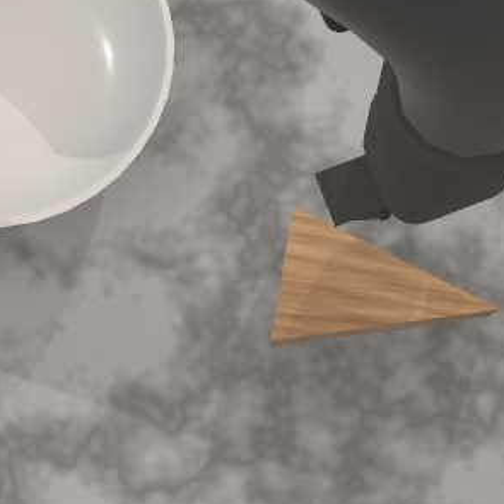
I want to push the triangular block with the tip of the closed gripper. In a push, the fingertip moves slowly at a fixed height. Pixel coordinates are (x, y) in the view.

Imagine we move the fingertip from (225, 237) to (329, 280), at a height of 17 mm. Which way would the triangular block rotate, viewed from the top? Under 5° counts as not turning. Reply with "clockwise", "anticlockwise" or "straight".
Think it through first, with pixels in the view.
In the view, it goes mostly right.
The center of mass is at (352, 289).
The push's line passes through the center of mass.
Pushing right, through the center of mass, slides it with almost no turn.
Answer: straight
